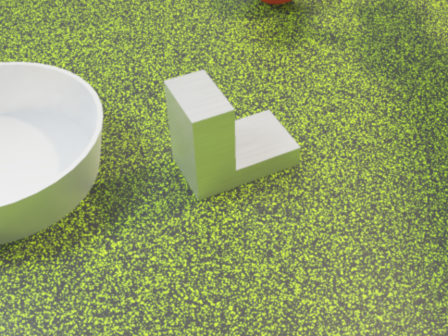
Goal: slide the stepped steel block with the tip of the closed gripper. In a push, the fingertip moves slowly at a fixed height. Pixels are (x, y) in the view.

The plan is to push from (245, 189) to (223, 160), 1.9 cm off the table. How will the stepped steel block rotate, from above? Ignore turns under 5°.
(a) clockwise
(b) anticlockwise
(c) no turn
c
